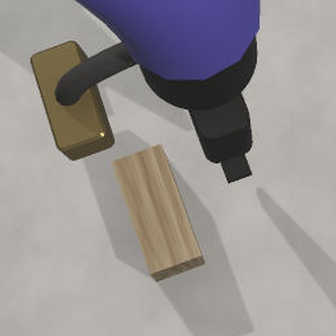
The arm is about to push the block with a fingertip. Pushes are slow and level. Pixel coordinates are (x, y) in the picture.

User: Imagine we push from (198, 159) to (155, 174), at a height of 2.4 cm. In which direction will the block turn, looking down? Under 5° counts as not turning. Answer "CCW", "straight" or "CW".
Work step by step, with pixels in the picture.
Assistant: In the picture, it goes mostly left.
The center of mass is at (158, 213).
The push's line passes above the center of mass.
Pushing left, above the center of mass, turns it counterclockwise.
Answer: CCW
